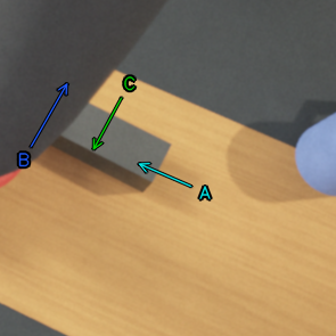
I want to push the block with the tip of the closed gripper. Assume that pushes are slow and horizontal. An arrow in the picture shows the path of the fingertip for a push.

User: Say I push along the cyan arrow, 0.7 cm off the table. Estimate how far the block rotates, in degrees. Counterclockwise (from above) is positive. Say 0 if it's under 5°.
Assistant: 0
